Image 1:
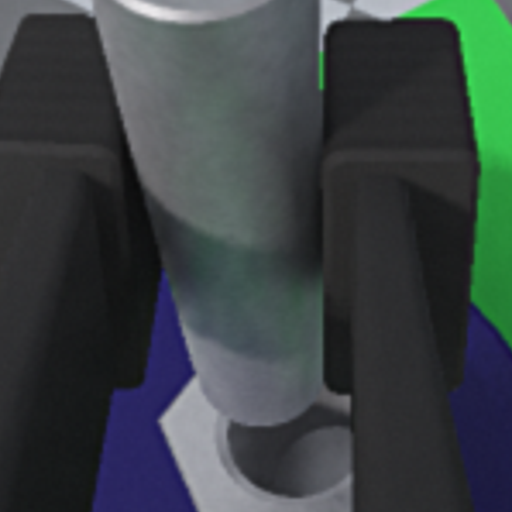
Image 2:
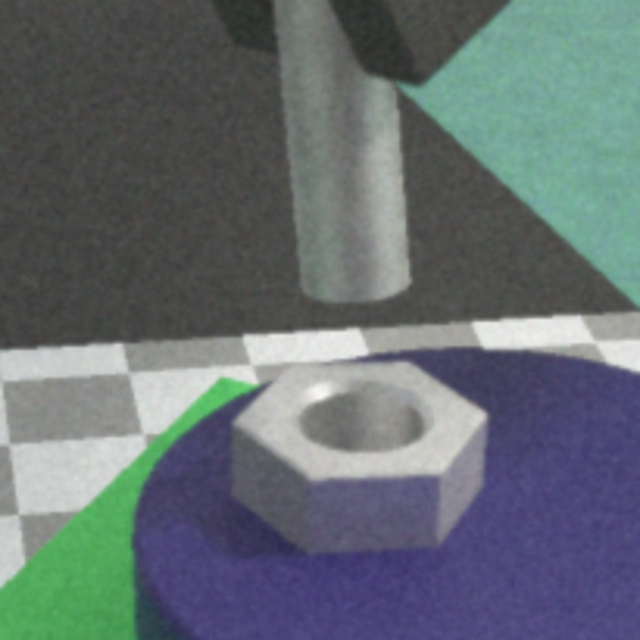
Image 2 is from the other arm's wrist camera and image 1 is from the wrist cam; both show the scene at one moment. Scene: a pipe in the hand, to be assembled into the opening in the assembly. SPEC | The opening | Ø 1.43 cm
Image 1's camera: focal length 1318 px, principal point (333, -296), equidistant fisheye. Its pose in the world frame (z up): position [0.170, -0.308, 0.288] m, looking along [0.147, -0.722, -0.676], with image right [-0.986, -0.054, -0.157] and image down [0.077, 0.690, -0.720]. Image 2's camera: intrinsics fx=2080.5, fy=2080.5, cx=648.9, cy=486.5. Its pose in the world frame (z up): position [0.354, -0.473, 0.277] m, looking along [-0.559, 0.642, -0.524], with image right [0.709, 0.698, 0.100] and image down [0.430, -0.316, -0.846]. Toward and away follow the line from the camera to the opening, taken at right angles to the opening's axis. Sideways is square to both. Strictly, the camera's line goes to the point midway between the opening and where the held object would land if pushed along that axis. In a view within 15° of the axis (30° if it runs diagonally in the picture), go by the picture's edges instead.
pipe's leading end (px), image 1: (261, 366)
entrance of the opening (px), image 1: (294, 428)
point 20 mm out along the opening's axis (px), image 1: (252, 370)
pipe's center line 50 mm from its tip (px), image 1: (220, 94)
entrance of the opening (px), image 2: (361, 415)
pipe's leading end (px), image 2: (356, 283)
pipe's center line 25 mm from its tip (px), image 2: (336, 54)
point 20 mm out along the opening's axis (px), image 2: (366, 254)
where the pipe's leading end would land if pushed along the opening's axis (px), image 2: (352, 419)
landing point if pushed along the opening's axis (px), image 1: (295, 416)
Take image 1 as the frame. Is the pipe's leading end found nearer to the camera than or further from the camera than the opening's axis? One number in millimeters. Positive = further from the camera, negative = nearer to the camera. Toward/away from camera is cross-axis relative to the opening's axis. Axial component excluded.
+1
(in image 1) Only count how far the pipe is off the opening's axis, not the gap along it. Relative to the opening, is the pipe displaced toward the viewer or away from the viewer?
Away from the viewer
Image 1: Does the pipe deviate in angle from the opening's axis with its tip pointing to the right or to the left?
left
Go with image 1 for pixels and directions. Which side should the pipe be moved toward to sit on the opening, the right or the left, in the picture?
left
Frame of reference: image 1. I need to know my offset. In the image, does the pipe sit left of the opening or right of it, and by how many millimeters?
Right of it, 1 mm
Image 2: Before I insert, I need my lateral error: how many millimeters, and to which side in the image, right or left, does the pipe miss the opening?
1 mm, left
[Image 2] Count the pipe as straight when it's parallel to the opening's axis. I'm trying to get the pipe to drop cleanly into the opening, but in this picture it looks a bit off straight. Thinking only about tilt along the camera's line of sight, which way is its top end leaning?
Away from the camera
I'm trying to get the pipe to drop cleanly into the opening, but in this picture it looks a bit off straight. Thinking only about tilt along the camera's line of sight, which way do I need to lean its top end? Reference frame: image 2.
Toward the camera
